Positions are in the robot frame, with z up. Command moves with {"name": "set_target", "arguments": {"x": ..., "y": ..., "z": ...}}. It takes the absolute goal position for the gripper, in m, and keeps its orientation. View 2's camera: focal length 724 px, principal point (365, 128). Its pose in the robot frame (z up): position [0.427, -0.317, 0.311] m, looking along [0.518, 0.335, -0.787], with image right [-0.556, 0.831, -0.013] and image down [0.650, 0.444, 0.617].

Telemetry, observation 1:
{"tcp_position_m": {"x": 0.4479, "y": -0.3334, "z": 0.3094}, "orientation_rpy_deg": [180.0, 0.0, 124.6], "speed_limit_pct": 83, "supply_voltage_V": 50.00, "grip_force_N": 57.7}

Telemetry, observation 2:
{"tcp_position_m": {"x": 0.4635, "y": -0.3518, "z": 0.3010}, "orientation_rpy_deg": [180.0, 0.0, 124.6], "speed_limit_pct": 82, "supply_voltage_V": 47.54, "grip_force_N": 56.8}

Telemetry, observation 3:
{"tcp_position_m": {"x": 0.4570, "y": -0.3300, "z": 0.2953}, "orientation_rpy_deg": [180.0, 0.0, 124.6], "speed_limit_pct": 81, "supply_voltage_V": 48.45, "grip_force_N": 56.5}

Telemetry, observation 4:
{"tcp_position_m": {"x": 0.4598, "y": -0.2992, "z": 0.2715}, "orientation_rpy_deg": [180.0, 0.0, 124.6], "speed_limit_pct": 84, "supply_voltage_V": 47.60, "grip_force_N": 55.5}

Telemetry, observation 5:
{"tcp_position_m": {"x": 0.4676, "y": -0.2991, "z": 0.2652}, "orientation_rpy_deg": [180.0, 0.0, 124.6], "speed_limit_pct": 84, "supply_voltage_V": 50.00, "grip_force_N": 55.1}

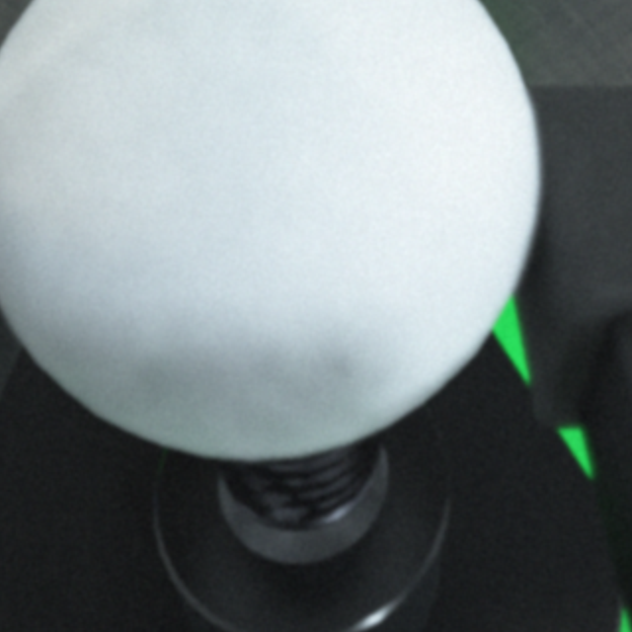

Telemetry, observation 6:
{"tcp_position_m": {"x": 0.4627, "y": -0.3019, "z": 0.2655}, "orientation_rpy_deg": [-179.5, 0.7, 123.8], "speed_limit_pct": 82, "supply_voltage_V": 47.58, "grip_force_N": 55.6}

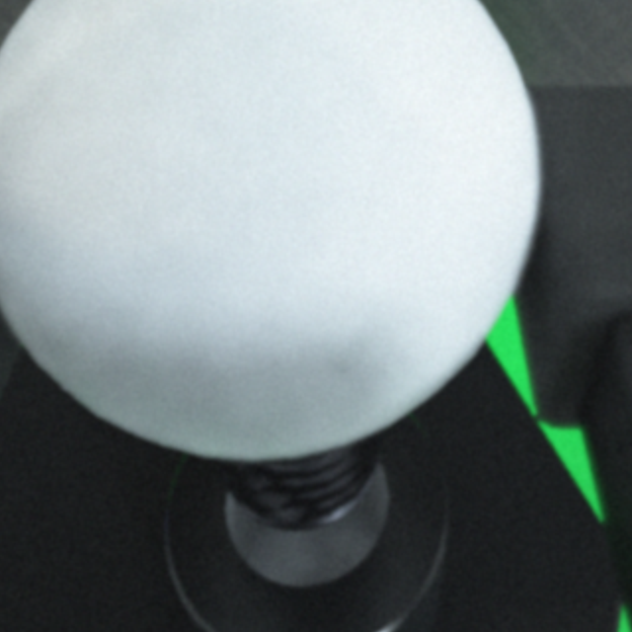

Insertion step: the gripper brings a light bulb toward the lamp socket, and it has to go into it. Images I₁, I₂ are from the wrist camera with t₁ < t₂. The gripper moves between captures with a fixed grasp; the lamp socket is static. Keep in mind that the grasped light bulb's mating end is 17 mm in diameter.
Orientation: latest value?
[-179.5, 0.7, 123.8]

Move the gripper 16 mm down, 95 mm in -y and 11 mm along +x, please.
{"name": "set_target", "arguments": {"x": 0.4737, "y": -0.3969, "z": 0.2495}}

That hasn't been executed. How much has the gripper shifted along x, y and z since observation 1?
{"x": 0.0148, "y": 0.0315, "z": -0.0439}

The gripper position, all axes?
{"x": 0.4627, "y": -0.3019, "z": 0.2655}
